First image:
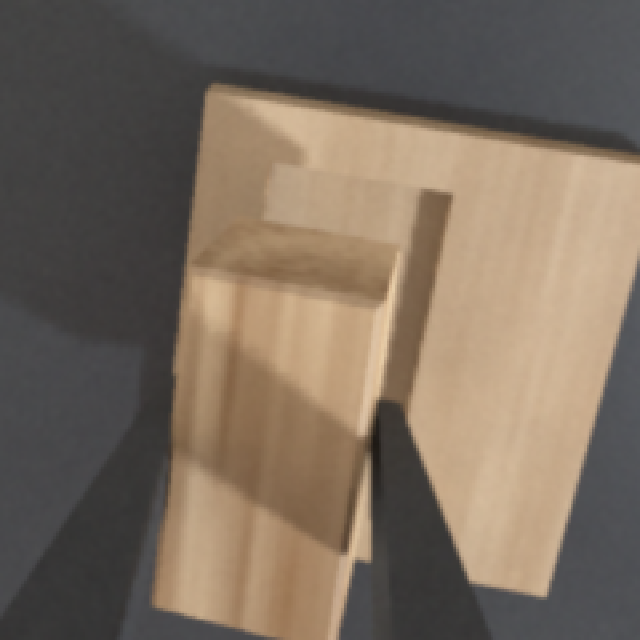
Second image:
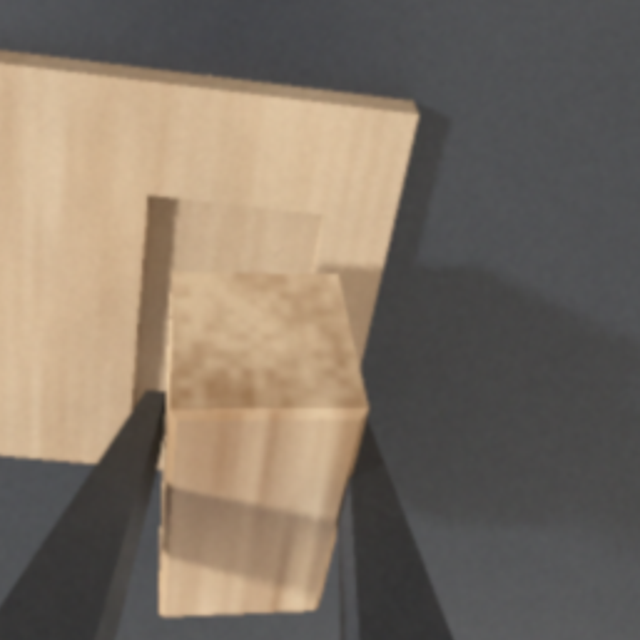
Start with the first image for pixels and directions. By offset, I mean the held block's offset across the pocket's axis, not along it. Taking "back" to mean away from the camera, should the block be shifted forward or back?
forward

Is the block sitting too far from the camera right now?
Yes

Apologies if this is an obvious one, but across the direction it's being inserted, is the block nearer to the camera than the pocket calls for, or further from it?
further

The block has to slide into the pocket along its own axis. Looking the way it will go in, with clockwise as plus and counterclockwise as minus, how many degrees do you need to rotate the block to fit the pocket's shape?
+2°

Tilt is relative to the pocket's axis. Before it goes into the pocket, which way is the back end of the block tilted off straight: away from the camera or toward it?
The back end is tilted 7° toward the camera.

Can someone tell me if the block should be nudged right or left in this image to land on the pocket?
It should be nudged right.

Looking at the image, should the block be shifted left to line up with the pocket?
No

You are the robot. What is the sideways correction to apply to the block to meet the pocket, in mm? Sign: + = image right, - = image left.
+4.2 mm

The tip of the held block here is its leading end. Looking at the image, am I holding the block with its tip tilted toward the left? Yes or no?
No
